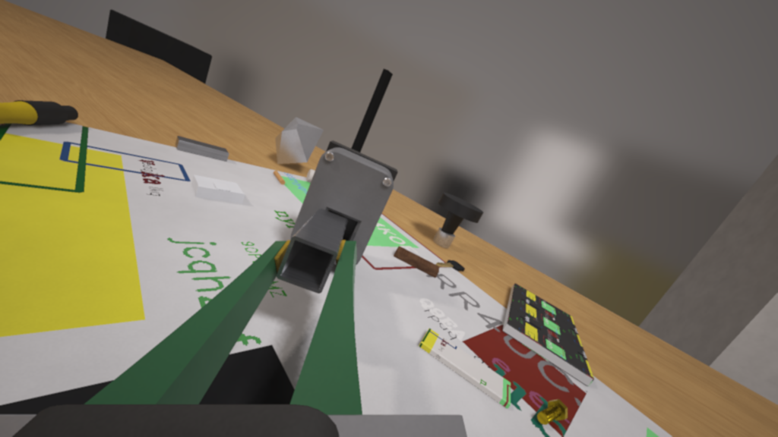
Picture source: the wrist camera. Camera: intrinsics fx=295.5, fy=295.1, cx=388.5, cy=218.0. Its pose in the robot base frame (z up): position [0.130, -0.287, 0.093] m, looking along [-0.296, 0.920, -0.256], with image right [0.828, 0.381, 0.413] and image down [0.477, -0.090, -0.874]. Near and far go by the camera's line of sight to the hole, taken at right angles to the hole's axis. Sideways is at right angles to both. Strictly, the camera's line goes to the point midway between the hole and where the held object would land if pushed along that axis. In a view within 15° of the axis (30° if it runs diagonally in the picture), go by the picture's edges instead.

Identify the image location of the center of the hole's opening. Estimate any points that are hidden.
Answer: [337, 230]
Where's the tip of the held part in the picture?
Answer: [328, 227]
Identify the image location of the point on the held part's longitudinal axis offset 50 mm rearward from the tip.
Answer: [315, 250]
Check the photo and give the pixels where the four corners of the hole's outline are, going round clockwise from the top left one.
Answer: [328, 210], [357, 222], [346, 249], [317, 237]
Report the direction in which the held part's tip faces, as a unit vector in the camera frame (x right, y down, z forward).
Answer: [-0.08, -0.19, 0.98]
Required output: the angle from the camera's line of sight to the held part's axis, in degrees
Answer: 14°
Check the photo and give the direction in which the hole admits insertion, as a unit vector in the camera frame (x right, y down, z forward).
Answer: [-0.03, -0.30, 0.95]
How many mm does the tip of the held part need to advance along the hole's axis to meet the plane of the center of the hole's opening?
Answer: 2.2 mm
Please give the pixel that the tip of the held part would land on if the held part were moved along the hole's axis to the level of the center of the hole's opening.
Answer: [328, 226]
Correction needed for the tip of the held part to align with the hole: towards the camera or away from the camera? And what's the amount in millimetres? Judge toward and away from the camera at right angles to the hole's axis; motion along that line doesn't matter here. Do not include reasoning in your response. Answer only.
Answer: away, 0.1 mm
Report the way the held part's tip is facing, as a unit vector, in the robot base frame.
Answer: [-0.44, 0.89, -0.12]
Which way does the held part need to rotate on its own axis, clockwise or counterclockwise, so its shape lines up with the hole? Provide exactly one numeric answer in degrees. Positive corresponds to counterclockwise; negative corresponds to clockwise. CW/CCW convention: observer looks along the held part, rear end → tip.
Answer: 0
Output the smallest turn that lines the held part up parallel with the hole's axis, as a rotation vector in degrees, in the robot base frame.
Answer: [6, 3, 0]
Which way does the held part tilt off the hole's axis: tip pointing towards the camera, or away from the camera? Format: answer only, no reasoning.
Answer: away
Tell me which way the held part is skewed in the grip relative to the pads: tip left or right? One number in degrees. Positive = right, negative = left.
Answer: -4
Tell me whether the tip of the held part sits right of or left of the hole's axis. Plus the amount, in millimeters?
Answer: left, 6.1 mm
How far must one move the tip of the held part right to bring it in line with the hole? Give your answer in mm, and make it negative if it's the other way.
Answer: 6.1
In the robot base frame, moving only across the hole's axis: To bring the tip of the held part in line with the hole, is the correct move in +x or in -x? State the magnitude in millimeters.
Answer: +x, 5.4 mm
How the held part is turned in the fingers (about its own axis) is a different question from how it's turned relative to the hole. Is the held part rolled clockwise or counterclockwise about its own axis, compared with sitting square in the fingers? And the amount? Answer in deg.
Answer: clockwise, 24°
